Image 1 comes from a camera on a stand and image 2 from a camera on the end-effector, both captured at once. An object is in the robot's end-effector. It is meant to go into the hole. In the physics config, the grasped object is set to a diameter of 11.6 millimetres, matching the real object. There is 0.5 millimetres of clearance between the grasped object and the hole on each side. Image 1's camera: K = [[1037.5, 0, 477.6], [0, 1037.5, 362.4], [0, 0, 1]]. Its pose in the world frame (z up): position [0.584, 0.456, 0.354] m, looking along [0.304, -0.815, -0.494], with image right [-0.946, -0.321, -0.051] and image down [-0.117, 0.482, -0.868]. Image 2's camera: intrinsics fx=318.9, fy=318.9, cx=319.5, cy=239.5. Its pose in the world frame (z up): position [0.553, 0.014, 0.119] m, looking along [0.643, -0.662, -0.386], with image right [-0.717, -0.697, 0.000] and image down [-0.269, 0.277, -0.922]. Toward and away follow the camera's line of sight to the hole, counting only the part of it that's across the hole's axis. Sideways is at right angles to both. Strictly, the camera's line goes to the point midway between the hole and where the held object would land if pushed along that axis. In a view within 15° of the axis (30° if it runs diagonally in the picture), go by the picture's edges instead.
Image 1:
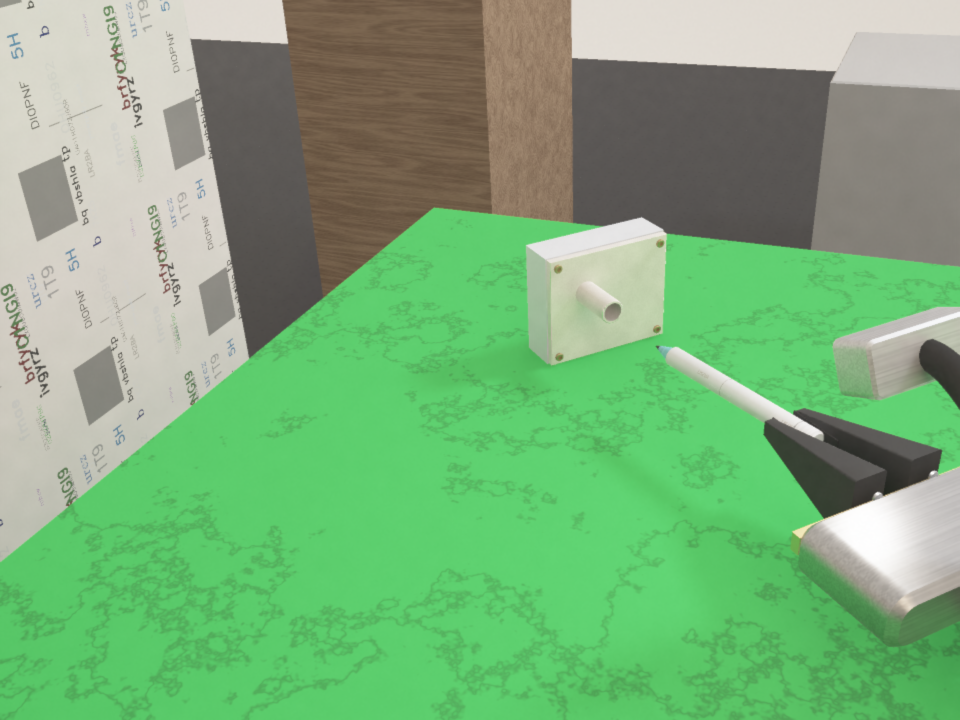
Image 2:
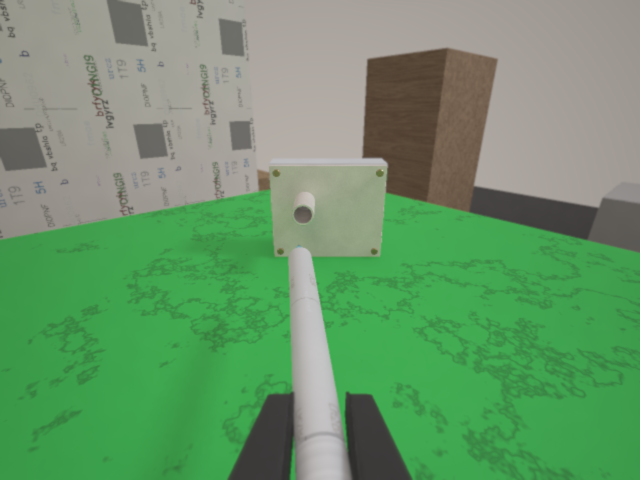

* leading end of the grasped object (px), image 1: [656, 346]
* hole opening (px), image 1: [612, 312]
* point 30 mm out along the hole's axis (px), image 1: [638, 331]
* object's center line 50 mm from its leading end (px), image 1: [713, 380]
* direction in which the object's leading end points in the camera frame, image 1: [-0.52, -0.40, 0.75]
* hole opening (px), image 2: [302, 214]
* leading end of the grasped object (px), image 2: [298, 245]
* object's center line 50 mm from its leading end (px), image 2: [303, 295]
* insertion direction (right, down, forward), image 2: [0.00, -0.39, 0.92]
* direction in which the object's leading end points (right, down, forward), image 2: [-0.10, -0.39, 0.92]
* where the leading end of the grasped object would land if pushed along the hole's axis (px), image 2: [303, 217]
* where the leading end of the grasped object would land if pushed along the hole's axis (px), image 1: [613, 314]
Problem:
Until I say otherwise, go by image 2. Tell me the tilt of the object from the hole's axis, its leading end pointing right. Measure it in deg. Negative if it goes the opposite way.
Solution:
-6
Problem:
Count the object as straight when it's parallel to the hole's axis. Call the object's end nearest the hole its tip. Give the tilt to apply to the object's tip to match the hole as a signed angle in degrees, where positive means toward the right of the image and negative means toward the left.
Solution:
+6°
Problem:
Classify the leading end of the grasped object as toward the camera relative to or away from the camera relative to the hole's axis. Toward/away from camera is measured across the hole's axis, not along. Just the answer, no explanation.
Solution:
away
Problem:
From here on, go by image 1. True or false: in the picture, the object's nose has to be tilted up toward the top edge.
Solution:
True
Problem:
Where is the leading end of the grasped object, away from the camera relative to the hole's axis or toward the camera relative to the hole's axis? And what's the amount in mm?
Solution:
away, 1.2 mm
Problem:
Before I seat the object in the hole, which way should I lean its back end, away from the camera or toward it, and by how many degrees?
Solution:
Toward the camera, by 4 degrees.
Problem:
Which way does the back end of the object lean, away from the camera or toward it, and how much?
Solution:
Away from the camera, 4 degrees.
